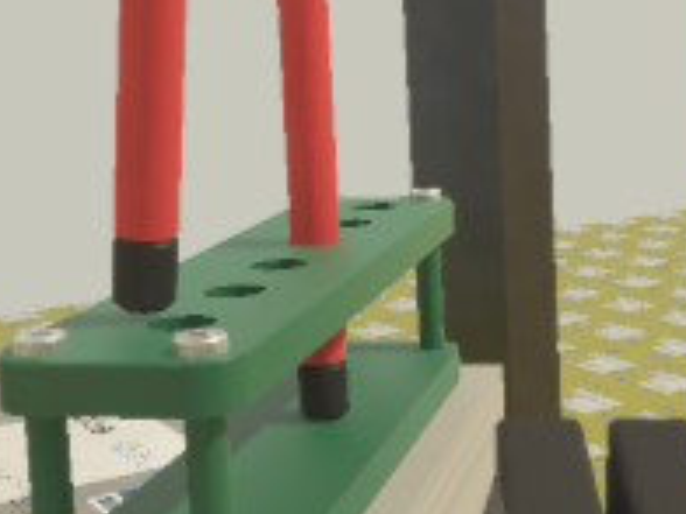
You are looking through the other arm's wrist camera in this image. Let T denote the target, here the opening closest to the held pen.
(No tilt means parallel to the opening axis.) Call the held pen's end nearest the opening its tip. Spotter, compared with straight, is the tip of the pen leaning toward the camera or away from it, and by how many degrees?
Away from the camera, 7°
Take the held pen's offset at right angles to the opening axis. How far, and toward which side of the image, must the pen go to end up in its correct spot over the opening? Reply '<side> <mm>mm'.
right 4.5mm
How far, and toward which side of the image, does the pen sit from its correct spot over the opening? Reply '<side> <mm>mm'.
left 4.5mm
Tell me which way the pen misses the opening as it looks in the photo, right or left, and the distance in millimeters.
Left, 4.5 millimeters
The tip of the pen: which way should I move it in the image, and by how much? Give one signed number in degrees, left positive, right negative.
-5°
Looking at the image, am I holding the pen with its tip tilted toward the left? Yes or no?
Yes
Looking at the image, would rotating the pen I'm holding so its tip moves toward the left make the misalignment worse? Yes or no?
Yes
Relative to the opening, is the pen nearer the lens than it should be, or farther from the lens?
Farther
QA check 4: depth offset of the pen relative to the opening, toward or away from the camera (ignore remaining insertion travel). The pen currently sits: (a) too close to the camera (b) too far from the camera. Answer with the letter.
b
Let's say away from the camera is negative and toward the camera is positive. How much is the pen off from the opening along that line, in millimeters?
-4.9 mm
